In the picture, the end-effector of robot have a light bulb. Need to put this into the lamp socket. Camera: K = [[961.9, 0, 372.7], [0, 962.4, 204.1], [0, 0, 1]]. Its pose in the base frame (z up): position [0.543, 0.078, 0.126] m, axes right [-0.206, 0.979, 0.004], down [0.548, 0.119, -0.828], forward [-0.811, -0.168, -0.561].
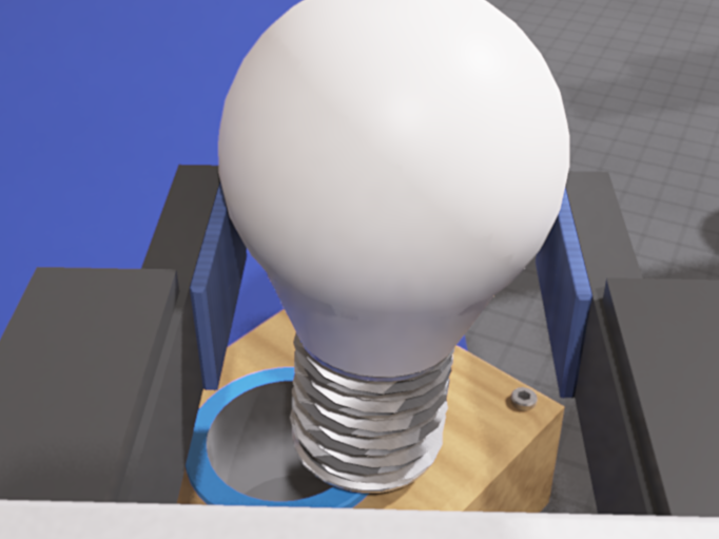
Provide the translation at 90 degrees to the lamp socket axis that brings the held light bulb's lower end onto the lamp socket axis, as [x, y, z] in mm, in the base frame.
[1.8, -13.4, 0.0]
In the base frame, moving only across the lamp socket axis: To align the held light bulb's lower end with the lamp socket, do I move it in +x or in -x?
+x
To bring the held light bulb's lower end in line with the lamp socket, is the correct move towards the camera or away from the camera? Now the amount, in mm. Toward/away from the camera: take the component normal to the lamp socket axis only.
Away, 1.8 mm
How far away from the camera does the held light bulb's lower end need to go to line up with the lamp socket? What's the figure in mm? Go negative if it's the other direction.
1.8
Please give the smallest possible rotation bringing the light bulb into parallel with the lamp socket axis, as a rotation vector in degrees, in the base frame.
[4, 2, 0]
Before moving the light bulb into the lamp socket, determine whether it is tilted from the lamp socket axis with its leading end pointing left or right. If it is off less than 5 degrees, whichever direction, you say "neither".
neither
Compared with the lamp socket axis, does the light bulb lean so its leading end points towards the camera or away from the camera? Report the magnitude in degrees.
Towards, 1.0 degrees
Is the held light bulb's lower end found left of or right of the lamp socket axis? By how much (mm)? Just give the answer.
Right, 13.4 mm
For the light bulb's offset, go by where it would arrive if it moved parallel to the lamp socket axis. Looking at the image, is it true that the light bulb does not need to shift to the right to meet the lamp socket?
Yes
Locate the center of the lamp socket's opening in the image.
(286, 436)
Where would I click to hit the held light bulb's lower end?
(365, 437)
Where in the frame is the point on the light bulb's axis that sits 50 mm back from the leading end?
(389, 187)
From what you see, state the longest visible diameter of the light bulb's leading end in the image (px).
138 px
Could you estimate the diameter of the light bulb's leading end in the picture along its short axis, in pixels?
103 px
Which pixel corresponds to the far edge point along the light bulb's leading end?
(361, 388)
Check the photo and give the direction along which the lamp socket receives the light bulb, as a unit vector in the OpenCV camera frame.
[0.00, 0.83, 0.56]
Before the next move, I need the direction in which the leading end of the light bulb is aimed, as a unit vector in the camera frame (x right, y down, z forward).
[-0.07, 0.84, 0.54]
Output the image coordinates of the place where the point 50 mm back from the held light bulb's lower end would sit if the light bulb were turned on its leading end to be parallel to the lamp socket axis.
(365, 191)
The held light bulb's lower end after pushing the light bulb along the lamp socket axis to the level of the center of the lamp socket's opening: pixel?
(365, 441)
